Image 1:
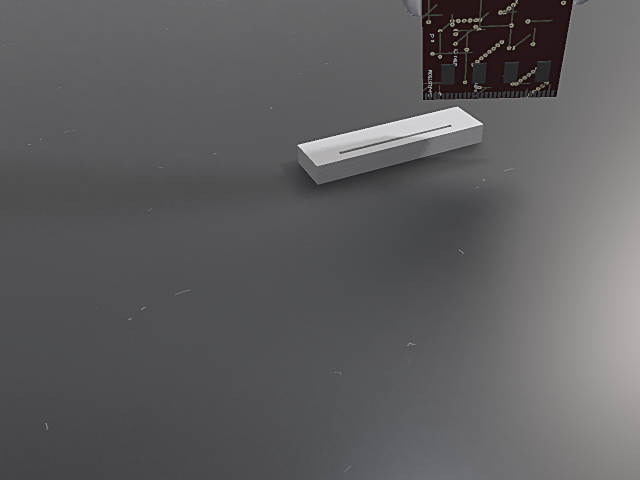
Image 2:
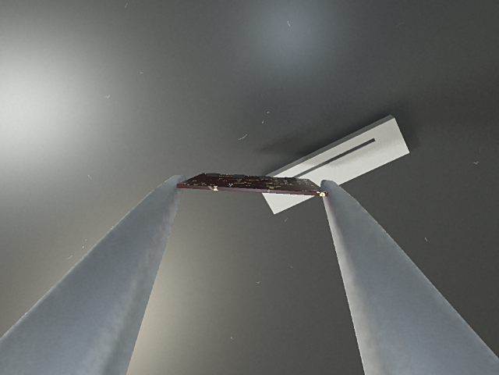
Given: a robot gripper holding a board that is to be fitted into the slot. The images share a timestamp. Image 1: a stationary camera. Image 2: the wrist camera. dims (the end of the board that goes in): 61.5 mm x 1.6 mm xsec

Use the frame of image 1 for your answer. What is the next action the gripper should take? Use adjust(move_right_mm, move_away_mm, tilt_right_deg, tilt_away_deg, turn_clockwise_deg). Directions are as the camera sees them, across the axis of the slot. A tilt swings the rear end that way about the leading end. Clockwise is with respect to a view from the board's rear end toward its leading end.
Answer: adjust(-42.3, -7.3, 2, 16, -31)
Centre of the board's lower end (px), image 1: (488, 97)
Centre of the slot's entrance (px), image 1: (396, 138)
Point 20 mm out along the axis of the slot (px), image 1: (397, 100)
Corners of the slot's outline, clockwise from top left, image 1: (339, 151), (448, 124), (450, 126), (341, 153)
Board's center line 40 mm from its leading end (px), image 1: (494, 25)
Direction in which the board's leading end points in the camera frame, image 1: [0.12, 0.62, 0.77]
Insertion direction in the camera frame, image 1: [0.04, 0.82, 0.58]
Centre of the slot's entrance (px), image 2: (327, 162)
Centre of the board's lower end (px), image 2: (255, 177)
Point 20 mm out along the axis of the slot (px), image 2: (330, 173)
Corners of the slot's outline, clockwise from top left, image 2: (282, 181), (373, 138), (374, 141), (284, 184)
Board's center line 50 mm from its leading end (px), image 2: (253, 185)
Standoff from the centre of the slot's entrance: 1.99 cm
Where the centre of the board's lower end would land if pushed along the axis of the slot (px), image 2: (258, 166)
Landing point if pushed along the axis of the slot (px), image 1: (484, 135)
